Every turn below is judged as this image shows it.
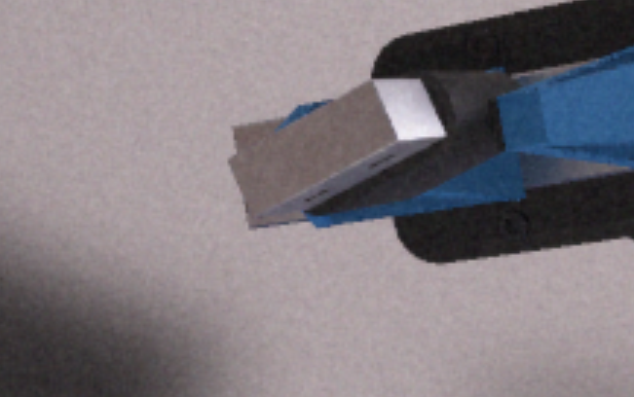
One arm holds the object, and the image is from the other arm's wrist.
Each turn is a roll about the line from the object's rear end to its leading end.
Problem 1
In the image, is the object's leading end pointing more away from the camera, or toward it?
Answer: Toward

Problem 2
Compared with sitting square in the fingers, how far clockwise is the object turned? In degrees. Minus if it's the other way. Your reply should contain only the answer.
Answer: -17
